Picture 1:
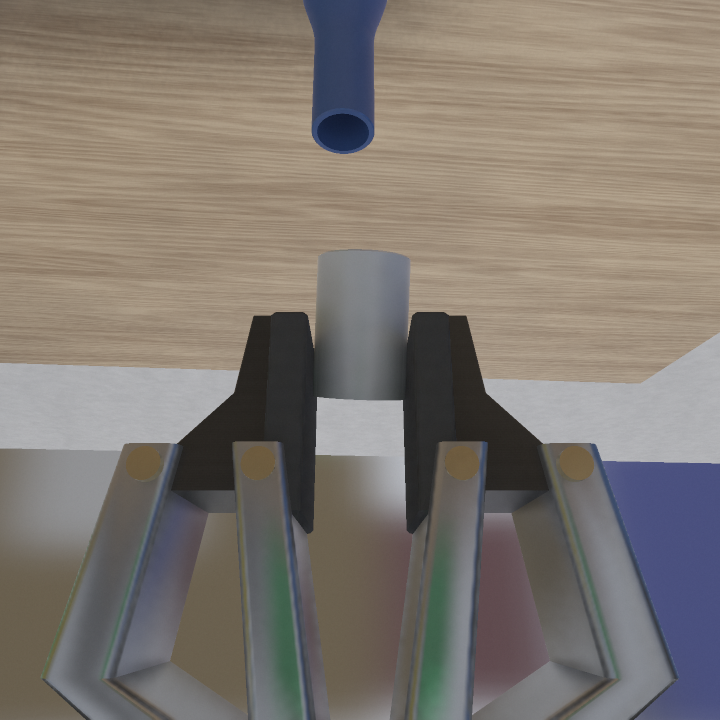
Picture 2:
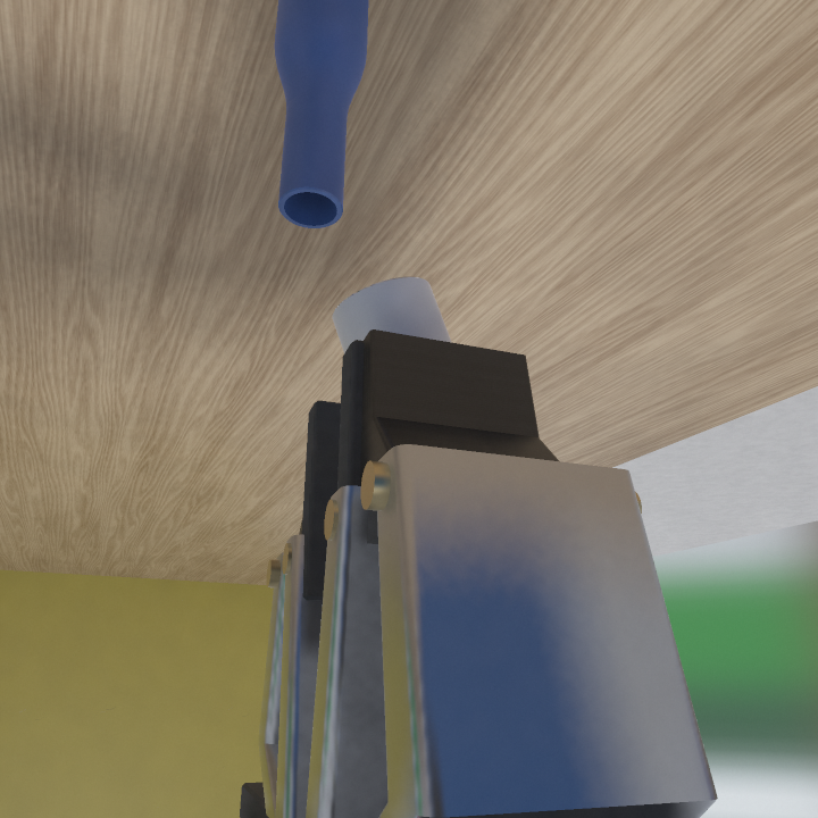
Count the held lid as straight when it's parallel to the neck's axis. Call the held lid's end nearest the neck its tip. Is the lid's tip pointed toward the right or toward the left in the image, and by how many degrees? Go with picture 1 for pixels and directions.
Toward the right, 2°

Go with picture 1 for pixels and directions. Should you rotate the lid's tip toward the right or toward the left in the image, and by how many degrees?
Toward the left, 2°

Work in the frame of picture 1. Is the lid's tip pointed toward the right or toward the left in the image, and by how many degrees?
Toward the right, 2°

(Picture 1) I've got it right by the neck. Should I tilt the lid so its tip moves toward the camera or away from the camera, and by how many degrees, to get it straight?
Tip away from the camera, 21°

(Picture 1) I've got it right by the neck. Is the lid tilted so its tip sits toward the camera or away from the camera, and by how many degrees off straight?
Tip toward the camera, 21°

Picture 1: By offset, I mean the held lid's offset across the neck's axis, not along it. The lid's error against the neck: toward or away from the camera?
Away

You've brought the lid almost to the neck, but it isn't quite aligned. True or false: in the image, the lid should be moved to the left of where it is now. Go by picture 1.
True

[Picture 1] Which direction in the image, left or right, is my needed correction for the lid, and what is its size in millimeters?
Left, 4 mm
